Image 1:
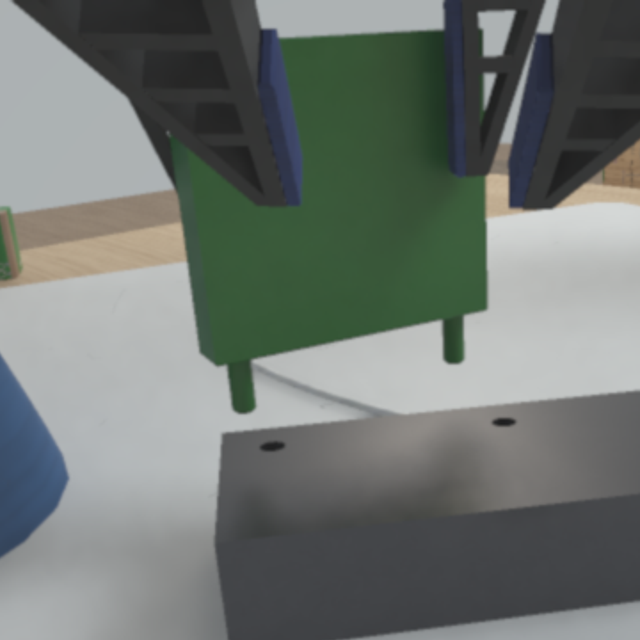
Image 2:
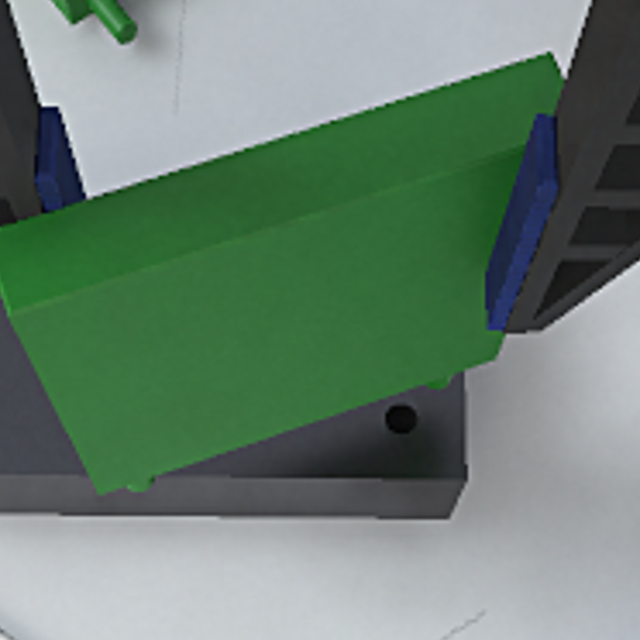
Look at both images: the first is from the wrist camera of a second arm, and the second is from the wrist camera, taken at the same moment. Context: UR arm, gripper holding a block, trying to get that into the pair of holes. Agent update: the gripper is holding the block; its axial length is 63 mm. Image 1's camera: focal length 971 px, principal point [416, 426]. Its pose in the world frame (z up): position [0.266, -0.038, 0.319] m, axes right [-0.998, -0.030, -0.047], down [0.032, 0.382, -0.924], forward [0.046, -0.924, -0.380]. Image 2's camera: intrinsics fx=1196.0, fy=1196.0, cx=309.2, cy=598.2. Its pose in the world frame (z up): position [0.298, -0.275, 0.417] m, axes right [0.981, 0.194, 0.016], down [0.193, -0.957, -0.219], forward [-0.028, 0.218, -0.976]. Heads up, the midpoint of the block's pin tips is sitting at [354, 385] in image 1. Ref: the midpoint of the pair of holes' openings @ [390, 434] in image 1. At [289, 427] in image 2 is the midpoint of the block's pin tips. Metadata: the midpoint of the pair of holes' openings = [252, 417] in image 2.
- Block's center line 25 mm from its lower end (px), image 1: [345, 258]
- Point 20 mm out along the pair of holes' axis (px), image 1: [383, 335]
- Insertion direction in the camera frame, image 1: [0.05, 0.92, 0.38]
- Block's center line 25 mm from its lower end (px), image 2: [289, 353]
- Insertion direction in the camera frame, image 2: [-0.02, 0.22, 0.98]
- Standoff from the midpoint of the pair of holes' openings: 8.9 mm
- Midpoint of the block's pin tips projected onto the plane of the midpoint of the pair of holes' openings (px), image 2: [289, 448]
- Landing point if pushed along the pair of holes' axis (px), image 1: [358, 427]
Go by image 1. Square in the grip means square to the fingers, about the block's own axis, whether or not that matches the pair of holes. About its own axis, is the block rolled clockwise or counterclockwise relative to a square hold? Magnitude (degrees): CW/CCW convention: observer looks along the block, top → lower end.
21° counterclockwise
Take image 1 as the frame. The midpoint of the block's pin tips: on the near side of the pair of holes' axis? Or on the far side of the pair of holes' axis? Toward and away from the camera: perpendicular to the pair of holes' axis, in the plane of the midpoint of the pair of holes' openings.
Far side
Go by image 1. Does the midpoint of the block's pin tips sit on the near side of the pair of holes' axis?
No
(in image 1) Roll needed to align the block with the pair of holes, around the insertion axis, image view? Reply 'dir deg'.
cw 21
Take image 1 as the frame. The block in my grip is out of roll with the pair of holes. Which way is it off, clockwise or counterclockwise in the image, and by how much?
Counterclockwise, by 21°.
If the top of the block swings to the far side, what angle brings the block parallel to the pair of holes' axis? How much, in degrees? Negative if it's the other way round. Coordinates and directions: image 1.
0
